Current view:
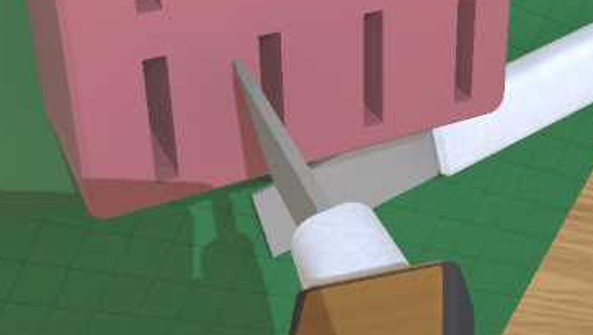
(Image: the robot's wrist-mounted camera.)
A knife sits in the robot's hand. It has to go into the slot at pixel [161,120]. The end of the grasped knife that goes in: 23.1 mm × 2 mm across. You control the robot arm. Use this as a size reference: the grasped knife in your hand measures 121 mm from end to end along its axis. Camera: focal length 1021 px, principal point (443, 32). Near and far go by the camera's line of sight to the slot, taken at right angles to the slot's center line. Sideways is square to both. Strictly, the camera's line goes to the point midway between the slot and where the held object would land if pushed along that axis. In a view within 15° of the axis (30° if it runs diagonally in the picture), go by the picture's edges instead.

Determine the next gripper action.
Swing the knife's tail end 4 degrees right and 7 degrees to the far side, pivoting on its tip. Twist it 11 degrees clockwise, as seen from its tail end. Move the knife 14 mm left and 8 mm to the near side. Then slide it straight in.
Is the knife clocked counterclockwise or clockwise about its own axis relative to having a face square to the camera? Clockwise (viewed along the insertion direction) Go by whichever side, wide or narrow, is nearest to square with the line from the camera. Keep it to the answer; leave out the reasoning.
Clockwise
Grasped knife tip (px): (253, 113)
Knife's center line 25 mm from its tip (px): (288, 175)
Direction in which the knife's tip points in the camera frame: [-0.39, -0.34, 0.85]
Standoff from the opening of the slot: 3 mm
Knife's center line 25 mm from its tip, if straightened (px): (306, 182)
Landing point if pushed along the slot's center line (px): (248, 106)
